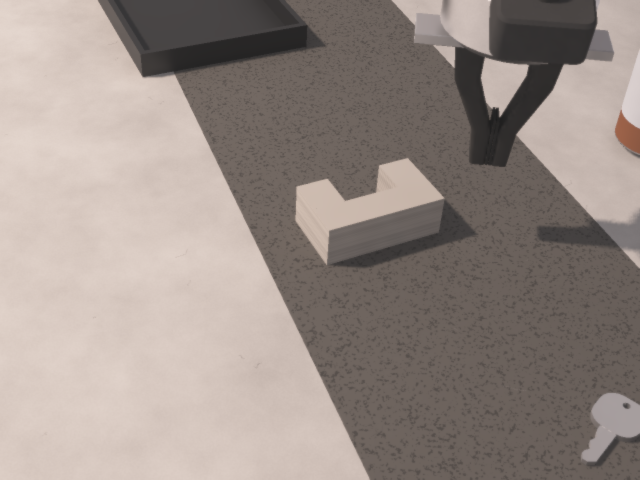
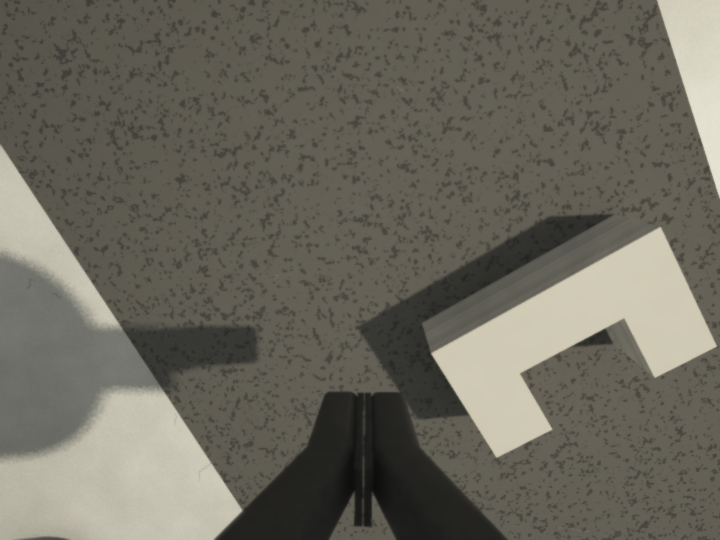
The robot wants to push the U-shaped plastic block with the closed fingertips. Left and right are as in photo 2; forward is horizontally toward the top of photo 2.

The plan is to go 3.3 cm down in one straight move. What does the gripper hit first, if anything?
Nothing
